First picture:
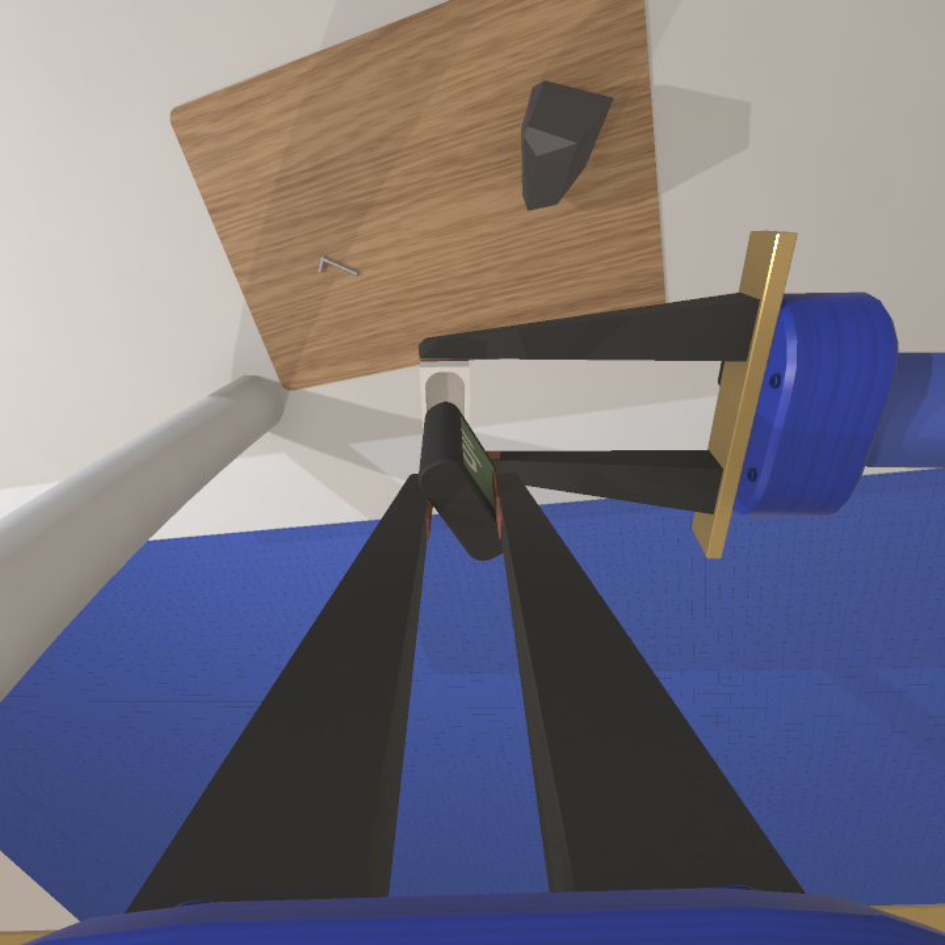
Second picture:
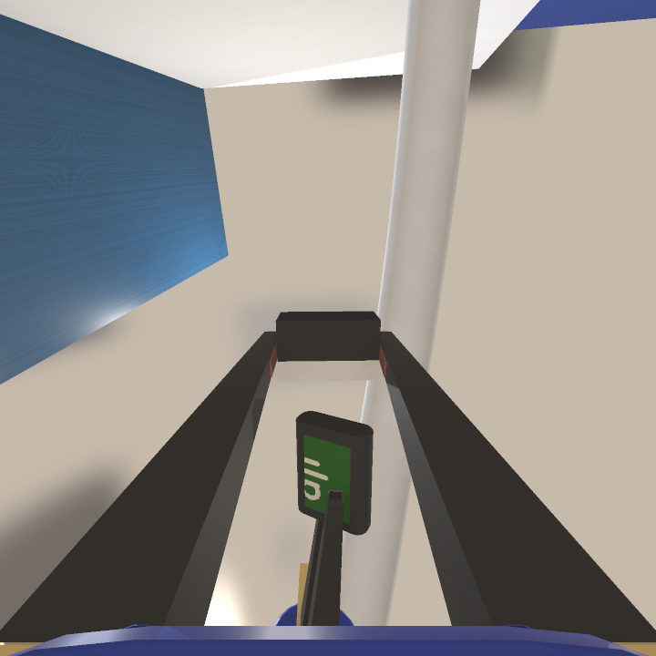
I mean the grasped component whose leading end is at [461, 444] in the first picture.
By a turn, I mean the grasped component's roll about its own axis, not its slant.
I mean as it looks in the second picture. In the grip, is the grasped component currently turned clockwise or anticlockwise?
Clockwise
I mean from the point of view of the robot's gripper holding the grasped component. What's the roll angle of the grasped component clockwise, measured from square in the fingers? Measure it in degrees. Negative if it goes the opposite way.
-30
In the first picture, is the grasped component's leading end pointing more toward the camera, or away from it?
Away
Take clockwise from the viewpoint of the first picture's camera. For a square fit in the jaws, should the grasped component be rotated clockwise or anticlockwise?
Clockwise
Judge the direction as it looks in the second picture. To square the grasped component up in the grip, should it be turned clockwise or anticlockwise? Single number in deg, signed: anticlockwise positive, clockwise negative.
30
